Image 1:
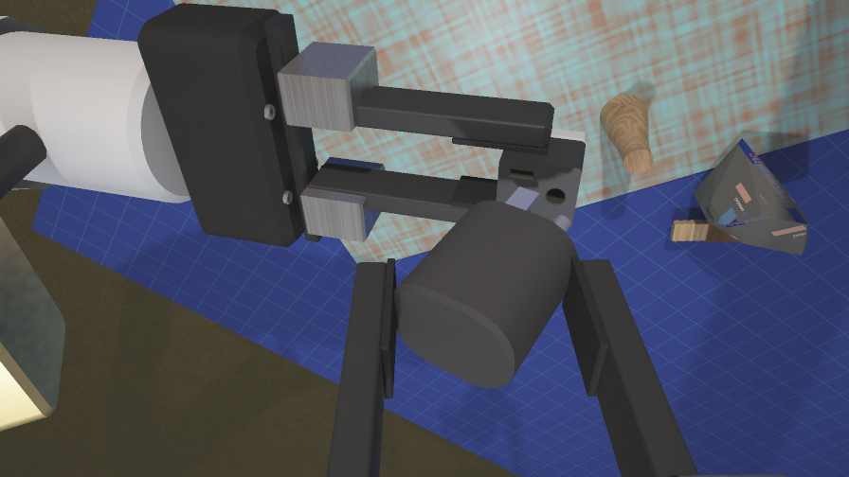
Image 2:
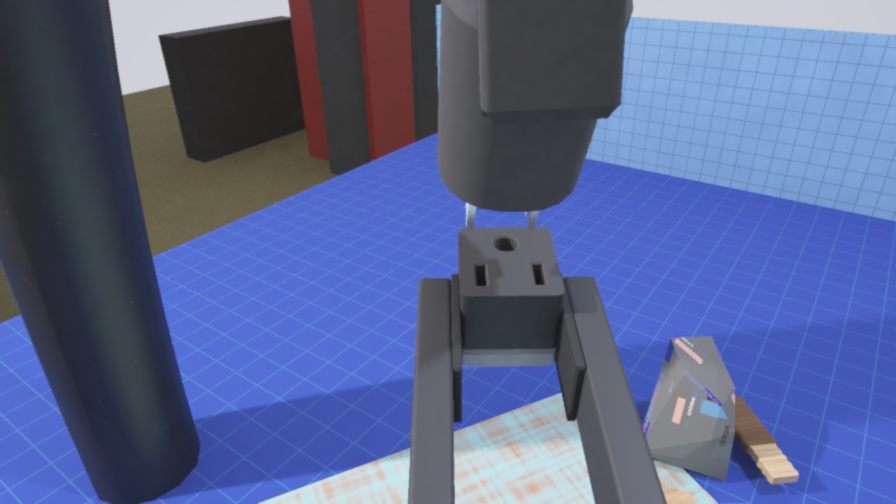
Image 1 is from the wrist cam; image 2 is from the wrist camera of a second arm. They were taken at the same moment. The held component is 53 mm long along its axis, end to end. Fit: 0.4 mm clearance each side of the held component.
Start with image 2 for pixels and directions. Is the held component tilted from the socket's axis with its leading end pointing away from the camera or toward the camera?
away
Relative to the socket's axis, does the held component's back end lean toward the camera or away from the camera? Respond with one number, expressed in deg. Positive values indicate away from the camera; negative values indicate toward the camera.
-17
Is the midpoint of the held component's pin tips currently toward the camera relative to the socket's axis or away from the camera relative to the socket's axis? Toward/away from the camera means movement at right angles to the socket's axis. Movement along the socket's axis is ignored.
away
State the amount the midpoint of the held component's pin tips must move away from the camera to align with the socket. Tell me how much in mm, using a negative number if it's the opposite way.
-3
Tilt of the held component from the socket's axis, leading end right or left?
left
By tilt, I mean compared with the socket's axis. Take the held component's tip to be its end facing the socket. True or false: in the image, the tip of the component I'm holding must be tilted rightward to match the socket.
True
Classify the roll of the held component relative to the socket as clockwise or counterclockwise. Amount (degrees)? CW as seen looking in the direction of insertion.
0 deg
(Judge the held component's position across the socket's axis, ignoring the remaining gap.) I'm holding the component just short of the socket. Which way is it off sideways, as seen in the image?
Left.
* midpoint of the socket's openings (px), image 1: (536, 194)
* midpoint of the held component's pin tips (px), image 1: (544, 214)
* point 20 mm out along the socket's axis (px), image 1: (526, 233)
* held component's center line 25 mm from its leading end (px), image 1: (504, 266)
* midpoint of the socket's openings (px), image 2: (508, 259)
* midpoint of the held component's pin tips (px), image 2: (497, 200)
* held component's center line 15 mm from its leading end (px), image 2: (505, 151)
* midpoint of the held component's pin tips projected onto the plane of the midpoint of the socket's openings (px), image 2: (495, 248)
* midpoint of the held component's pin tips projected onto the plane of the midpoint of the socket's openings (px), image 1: (549, 188)
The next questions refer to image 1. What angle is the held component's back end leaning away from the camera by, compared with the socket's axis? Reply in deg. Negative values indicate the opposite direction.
4
